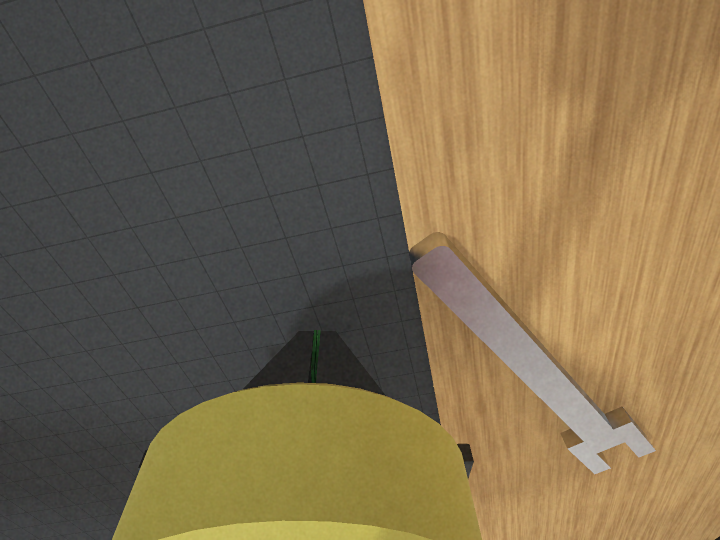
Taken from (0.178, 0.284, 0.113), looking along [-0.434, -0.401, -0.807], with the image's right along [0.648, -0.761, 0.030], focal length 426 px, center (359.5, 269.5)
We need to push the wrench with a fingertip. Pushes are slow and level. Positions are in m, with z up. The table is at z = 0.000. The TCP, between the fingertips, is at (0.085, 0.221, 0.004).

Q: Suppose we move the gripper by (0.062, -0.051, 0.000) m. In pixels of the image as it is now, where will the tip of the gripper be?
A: (545, 307)

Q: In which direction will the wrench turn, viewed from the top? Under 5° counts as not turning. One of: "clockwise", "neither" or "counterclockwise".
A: clockwise

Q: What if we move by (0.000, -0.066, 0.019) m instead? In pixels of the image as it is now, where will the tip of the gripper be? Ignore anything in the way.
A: (451, 452)

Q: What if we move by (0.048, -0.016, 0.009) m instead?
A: (450, 300)
